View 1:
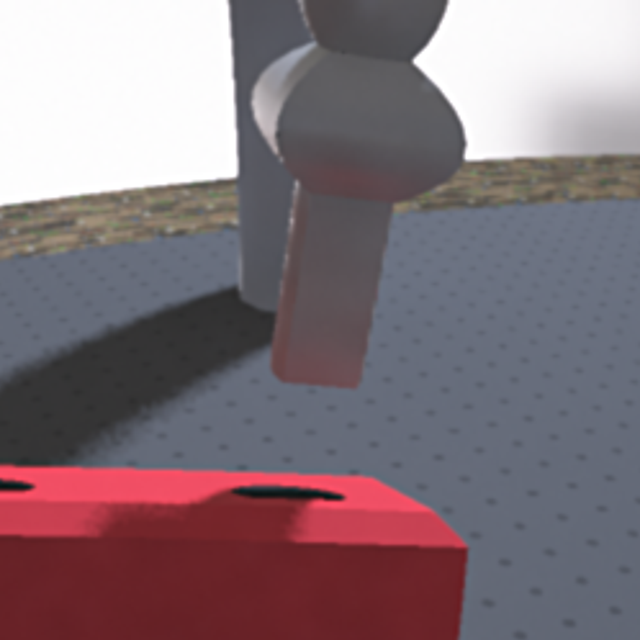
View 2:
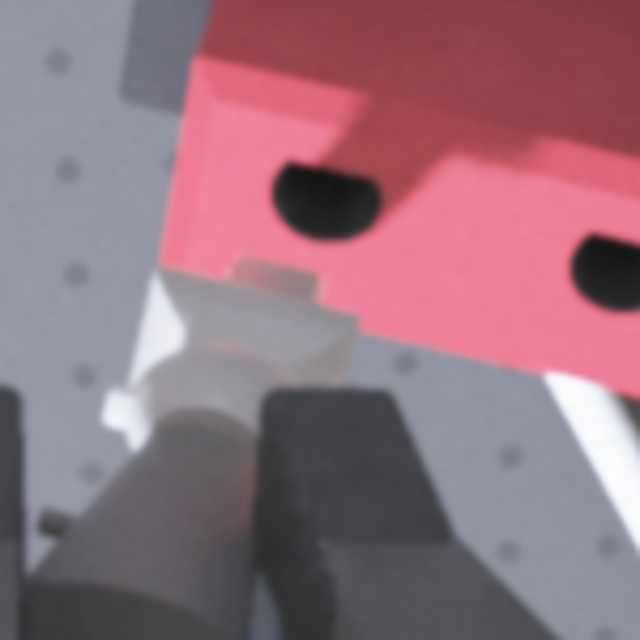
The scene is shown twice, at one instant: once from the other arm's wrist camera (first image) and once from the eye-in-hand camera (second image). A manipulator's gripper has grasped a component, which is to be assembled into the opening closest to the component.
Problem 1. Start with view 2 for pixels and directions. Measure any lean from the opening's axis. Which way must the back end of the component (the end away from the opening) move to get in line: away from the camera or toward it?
Away from the camera
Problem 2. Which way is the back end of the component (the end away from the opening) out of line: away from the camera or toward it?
Toward it
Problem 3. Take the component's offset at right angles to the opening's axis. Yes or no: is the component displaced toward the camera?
No
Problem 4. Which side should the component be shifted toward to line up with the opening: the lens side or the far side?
the lens side
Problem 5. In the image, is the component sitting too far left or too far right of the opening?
Left
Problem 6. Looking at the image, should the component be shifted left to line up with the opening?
No
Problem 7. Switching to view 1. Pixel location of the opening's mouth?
[288, 493]
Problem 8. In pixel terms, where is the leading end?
[315, 375]
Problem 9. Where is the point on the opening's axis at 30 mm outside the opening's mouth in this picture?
[301, 132]
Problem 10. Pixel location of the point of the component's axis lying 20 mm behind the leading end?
[352, 146]
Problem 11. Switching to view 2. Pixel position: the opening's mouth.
[325, 198]
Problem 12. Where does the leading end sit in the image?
[274, 286]
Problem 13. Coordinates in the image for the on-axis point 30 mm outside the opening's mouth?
[272, 432]
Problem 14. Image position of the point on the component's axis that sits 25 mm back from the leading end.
[236, 379]
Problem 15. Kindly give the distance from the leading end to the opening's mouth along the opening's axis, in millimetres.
10
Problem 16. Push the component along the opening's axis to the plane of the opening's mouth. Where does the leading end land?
[291, 217]
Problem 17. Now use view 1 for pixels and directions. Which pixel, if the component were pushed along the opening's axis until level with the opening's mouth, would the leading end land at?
[309, 489]
